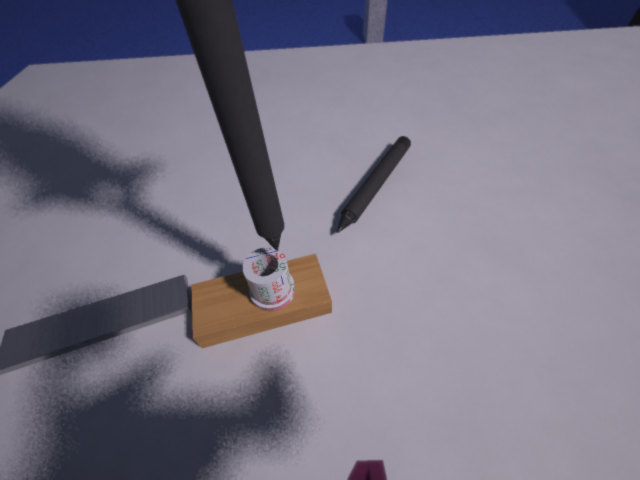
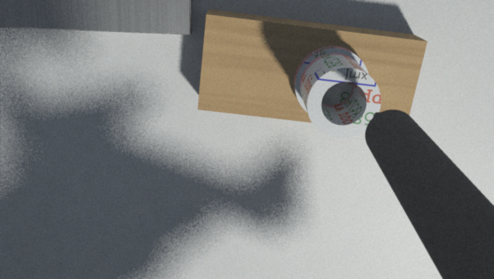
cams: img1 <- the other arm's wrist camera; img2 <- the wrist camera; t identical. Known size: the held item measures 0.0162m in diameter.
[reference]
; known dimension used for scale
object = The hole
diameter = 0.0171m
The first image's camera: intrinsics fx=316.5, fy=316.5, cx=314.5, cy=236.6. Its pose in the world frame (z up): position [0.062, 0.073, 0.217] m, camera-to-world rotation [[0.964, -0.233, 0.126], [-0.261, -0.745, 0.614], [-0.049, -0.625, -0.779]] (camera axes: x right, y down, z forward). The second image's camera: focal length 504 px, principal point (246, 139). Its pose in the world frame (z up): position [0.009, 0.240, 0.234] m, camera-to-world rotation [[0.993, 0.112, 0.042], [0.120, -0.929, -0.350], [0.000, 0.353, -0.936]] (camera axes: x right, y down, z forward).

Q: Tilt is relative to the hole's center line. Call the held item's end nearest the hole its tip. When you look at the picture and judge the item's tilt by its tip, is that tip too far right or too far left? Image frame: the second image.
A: The tip is too far right.
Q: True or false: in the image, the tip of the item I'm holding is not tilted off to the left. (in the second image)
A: True
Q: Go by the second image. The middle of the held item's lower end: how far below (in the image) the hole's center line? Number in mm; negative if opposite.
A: 0.5
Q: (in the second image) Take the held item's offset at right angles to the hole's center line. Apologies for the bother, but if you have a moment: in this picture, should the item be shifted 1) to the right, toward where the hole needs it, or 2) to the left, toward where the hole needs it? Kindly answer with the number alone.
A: 2
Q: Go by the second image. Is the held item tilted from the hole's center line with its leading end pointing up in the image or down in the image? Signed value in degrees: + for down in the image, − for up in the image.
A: 1
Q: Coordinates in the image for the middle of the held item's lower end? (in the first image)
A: (276, 249)
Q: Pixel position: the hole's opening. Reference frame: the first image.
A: (264, 264)
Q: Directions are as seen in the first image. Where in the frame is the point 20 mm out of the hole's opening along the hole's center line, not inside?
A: (258, 245)
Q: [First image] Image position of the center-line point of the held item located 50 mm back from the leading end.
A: (259, 188)
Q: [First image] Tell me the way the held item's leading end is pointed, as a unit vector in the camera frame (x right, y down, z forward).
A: [0.08, 0.63, 0.78]
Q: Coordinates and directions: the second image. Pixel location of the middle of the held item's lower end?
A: (376, 114)
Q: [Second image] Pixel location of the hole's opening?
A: (344, 104)
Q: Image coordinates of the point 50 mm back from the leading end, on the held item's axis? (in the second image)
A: (417, 170)
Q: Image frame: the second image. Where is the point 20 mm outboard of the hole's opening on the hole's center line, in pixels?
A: (354, 120)
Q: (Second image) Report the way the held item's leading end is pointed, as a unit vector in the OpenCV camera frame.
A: [0.03, -0.34, 0.94]
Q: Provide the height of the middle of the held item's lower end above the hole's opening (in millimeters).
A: 11.3 mm
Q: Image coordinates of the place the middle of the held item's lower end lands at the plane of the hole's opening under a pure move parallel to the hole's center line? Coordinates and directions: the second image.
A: (369, 105)
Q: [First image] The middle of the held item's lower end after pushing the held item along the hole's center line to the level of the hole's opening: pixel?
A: (279, 260)
